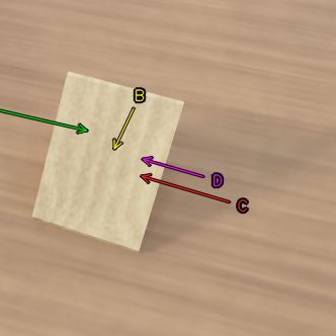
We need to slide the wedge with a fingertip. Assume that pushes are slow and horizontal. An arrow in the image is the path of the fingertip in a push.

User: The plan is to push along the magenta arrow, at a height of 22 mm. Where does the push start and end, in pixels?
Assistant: From (203, 176) to (143, 159)

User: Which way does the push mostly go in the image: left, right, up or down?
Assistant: left

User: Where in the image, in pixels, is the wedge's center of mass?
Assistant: (107, 157)

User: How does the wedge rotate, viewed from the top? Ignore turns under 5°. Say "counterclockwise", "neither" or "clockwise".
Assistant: neither
